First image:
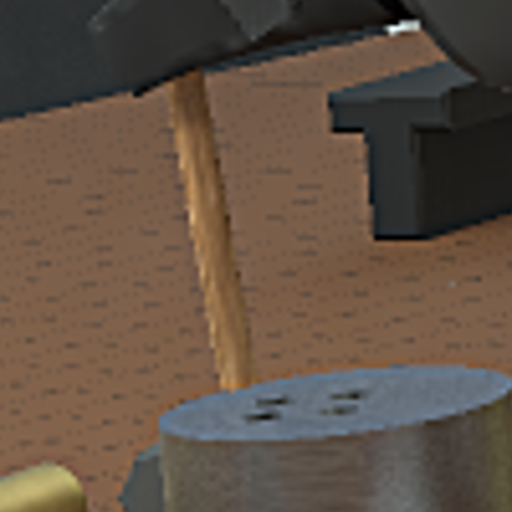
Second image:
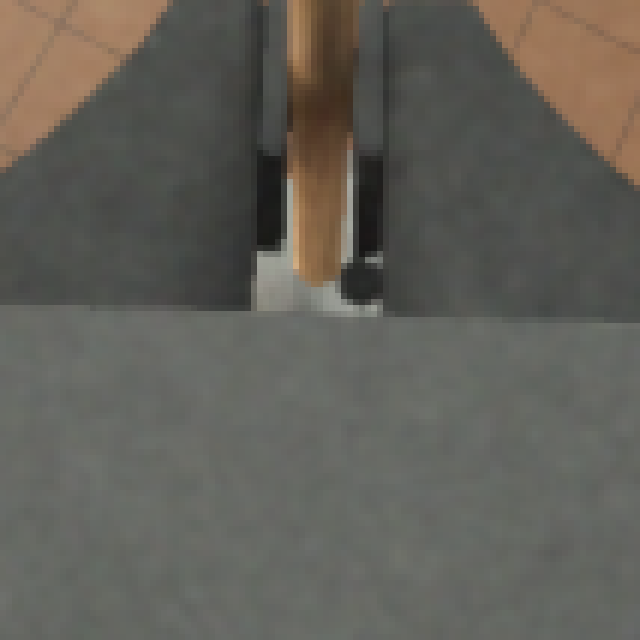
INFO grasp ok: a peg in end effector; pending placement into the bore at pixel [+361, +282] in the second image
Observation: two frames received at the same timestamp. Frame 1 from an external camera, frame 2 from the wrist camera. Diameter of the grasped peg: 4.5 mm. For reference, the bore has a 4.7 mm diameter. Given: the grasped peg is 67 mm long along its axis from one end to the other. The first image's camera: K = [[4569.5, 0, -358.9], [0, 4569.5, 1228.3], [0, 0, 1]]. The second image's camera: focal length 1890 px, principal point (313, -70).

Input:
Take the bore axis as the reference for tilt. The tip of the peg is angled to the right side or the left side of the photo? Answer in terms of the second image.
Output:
It is angled to the right side.
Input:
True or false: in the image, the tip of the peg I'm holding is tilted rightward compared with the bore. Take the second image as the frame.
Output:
True
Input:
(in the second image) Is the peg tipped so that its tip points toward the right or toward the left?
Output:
Its tip points toward the right.
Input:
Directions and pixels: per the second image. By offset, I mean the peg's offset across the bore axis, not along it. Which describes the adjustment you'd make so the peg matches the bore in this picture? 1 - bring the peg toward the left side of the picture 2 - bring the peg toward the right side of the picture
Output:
2
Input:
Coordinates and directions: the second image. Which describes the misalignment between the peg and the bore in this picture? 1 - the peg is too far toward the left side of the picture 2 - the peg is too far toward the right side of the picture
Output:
1
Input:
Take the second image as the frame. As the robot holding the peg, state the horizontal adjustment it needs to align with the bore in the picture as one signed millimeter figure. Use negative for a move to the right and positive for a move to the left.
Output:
-5.2 mm
